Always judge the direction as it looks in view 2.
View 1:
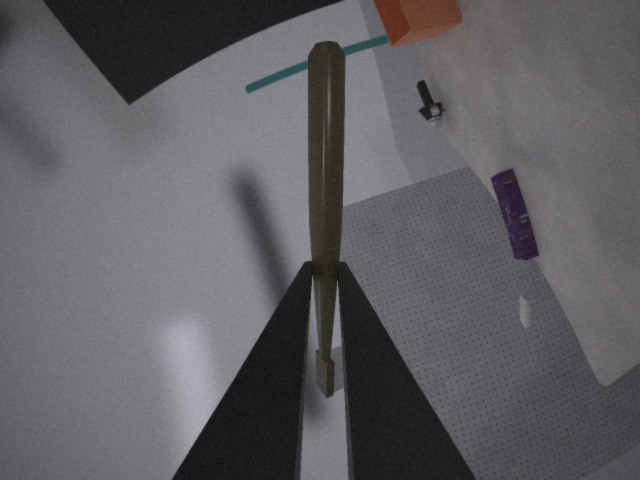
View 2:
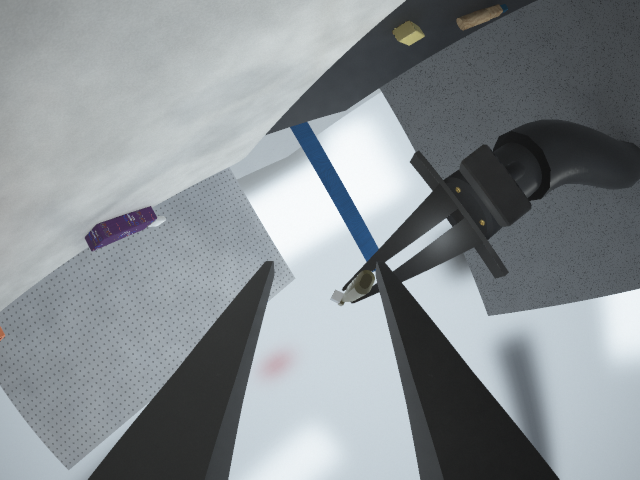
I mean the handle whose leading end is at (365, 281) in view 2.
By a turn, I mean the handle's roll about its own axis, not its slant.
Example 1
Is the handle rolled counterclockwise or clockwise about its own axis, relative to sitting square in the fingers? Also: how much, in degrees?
29.1 degrees counterclockwise

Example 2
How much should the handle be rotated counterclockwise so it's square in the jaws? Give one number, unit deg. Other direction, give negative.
-29.1
